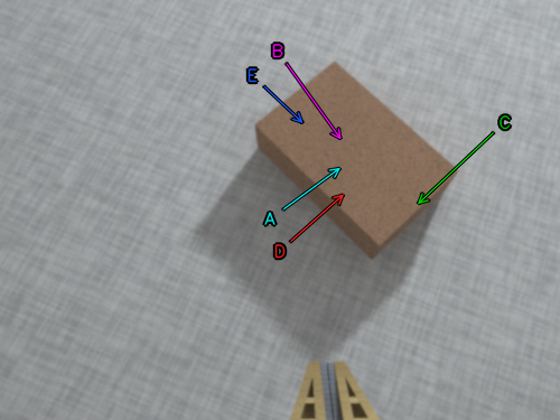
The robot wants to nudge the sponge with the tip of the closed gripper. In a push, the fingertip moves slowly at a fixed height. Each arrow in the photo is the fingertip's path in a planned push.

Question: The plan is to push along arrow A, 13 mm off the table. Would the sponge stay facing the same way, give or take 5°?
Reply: Yes

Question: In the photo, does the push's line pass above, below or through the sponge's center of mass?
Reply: Through it

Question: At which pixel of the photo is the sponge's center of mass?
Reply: [352, 158]

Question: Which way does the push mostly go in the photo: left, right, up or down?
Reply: right

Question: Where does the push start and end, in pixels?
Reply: From [283, 209] to [339, 168]
